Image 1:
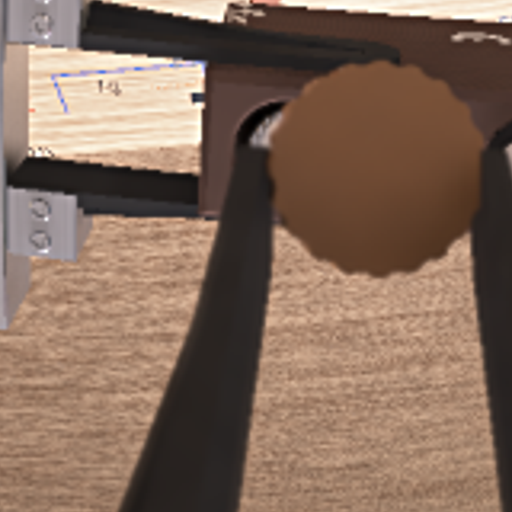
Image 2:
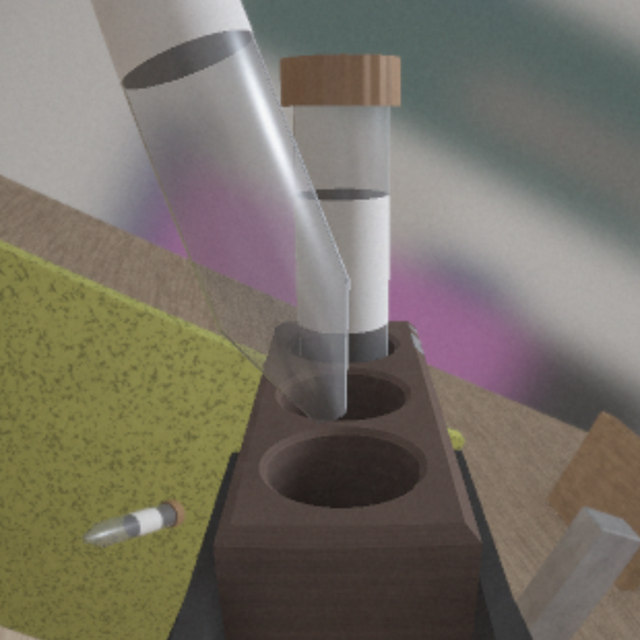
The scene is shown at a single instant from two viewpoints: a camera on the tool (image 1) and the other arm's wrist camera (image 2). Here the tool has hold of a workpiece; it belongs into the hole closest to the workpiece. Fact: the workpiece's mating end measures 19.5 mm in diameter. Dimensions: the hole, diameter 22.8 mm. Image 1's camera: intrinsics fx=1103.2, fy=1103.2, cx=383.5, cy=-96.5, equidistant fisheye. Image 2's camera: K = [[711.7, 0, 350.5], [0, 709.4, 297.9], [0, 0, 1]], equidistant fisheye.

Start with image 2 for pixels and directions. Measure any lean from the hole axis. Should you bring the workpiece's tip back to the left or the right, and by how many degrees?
The left, 21°
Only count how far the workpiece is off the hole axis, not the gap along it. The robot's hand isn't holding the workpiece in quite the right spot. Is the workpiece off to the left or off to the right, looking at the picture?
It's off to the left.
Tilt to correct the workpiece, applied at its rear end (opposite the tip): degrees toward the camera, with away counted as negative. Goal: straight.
6°
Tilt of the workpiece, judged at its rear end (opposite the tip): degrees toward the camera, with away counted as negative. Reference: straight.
-6°
